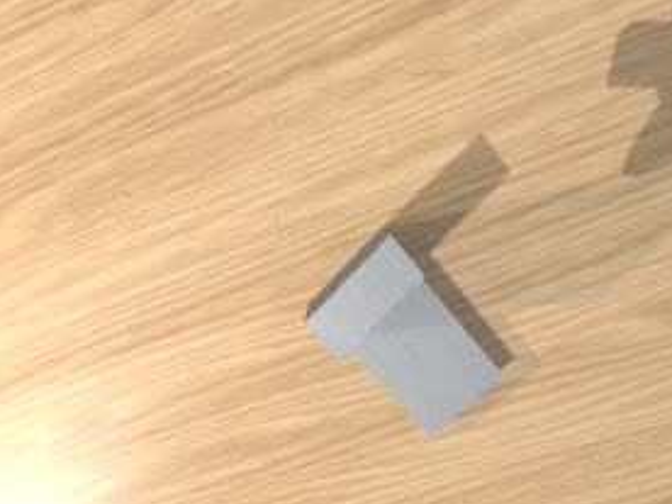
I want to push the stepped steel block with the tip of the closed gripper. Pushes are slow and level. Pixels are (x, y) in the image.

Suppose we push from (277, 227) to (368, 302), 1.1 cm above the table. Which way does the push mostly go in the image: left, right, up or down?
right

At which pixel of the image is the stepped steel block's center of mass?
(385, 318)

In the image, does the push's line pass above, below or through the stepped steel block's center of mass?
Through it

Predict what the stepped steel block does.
It slides along with almost no turn.
